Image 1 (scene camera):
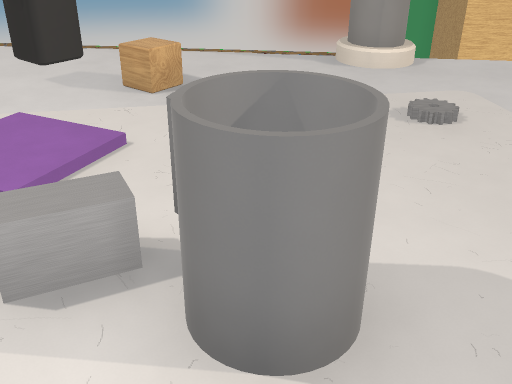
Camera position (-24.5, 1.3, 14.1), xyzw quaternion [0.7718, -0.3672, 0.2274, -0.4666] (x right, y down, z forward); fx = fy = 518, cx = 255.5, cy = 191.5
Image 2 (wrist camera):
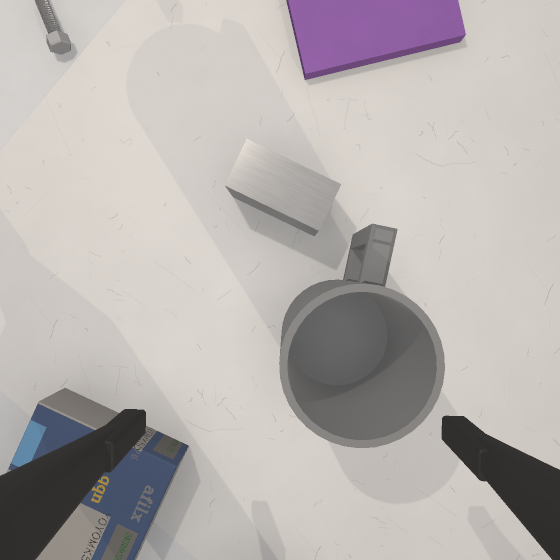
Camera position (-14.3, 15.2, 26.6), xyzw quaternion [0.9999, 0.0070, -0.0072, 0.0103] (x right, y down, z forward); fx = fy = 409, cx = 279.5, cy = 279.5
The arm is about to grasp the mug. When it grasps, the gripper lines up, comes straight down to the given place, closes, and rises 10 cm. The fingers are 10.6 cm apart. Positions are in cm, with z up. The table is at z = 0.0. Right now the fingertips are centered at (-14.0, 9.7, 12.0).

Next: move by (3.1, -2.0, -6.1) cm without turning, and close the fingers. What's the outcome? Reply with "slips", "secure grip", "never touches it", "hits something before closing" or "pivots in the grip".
slips

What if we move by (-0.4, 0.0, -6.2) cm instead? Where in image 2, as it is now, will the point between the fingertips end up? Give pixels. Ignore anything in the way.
(283, 378)

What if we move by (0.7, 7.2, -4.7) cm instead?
(307, 235)

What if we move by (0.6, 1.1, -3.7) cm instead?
(305, 371)

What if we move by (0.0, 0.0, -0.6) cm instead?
(292, 418)

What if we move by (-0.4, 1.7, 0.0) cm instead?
(283, 377)

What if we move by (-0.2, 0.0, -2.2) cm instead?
(288, 404)

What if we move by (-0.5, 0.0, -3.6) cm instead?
(281, 394)

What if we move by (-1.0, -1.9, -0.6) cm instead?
(264, 468)
